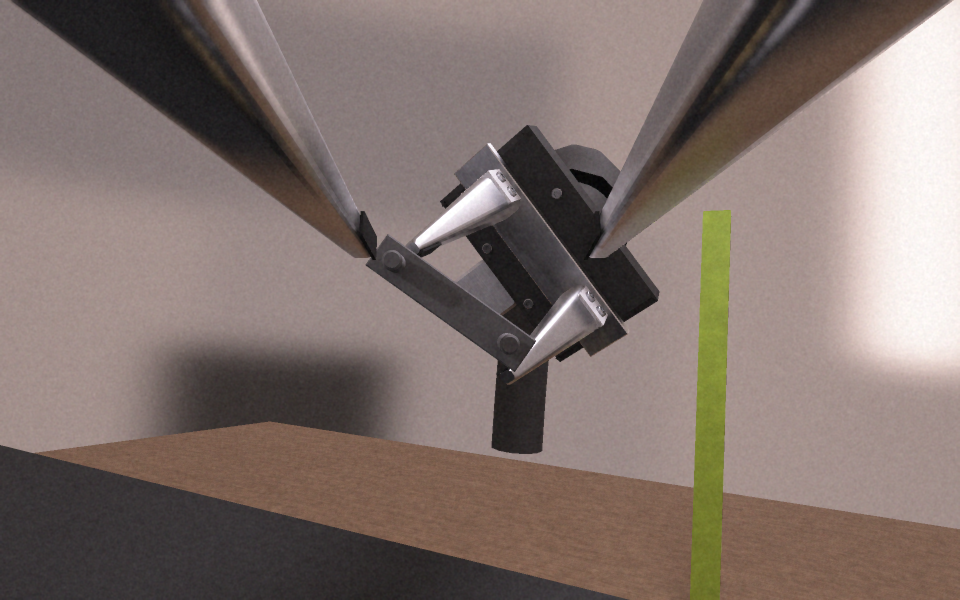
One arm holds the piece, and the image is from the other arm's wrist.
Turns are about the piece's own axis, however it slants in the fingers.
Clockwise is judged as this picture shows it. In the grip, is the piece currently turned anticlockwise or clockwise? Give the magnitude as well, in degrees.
18° anticlockwise
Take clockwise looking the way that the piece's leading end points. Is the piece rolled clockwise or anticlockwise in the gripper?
clockwise
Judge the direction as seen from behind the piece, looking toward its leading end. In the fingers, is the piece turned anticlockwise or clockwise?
clockwise
